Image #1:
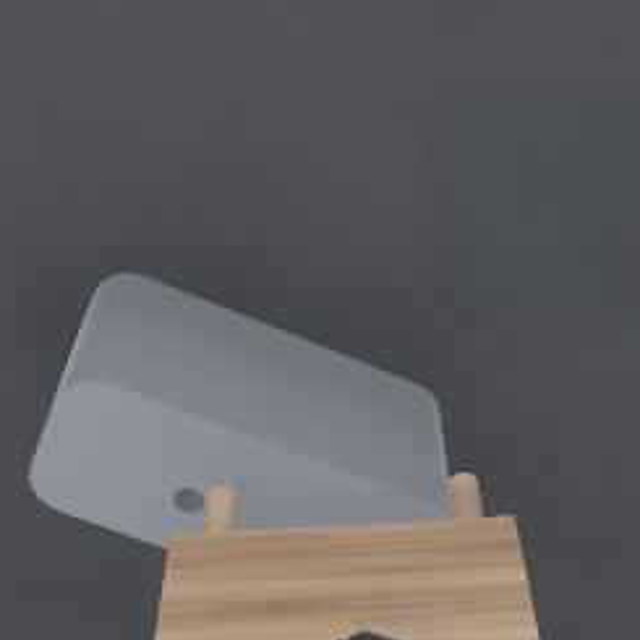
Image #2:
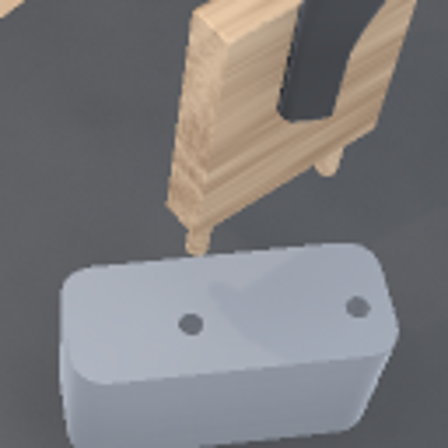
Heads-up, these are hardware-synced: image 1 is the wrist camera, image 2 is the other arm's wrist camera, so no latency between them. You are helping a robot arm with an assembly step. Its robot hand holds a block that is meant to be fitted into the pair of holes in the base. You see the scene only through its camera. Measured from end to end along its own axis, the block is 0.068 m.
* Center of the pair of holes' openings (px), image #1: [288, 535]
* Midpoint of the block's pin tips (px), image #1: [342, 489]
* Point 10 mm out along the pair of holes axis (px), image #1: [287, 575]
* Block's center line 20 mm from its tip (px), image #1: [344, 577]
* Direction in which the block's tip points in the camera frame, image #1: [-0.02, -0.57, 0.82]
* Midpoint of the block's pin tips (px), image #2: [262, 208]
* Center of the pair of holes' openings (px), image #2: [274, 315]
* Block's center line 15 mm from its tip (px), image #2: [273, 163]
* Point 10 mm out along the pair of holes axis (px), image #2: [282, 290]
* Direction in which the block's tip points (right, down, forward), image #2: [-0.02, 0.47, 0.88]
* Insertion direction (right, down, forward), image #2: [-0.01, 0.46, 0.89]
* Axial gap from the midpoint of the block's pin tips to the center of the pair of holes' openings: 10.4 mm
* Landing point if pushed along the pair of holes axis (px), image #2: [255, 236]
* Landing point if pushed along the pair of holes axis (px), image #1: [342, 448]
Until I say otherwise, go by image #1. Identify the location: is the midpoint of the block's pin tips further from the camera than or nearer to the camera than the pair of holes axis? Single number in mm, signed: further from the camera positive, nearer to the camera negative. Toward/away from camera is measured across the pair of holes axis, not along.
-20.1
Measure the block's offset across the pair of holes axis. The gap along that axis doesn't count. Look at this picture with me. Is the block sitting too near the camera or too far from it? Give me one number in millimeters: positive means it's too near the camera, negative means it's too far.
+20.1 mm
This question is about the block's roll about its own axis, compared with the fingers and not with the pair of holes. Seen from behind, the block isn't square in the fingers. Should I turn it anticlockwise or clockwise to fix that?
clockwise
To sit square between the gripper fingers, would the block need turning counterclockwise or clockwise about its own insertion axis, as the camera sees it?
Clockwise
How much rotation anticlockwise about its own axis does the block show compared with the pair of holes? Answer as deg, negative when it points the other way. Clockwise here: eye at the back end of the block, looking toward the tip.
29
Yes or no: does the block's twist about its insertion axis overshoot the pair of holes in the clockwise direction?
No
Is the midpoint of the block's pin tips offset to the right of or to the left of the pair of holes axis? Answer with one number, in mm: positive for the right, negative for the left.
8.8
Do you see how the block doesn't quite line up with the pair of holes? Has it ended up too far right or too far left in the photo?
It's ended up too far right.
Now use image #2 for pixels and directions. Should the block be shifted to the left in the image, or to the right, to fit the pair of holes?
It should be shifted to the right.
